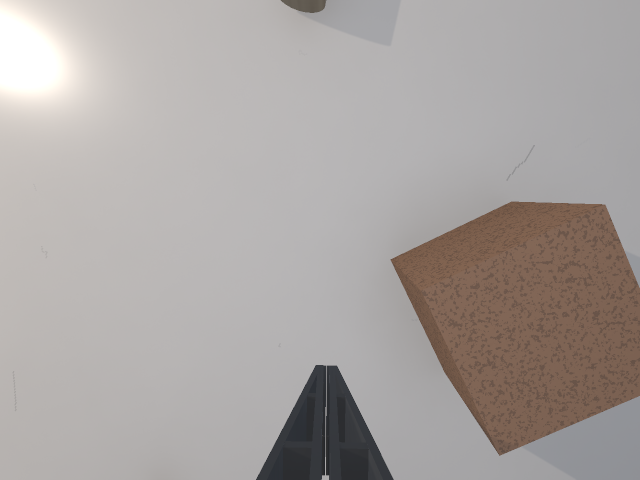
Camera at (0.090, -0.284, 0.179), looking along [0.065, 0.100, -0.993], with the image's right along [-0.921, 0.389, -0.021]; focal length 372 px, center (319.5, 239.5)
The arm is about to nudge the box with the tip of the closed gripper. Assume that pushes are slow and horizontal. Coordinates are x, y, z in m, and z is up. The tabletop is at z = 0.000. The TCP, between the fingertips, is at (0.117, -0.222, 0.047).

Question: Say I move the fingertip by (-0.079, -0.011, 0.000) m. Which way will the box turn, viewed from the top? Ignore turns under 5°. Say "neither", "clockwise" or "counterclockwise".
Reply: clockwise

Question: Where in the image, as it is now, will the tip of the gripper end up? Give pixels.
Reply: (518, 271)

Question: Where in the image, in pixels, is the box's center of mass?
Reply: (506, 308)

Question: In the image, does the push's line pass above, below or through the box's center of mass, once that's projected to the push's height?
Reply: Above it

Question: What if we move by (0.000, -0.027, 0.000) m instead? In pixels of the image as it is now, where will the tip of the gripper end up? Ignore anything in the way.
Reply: (297, 315)

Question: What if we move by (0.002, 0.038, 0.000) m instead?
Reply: (359, 468)

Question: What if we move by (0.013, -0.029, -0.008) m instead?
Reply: (267, 315)
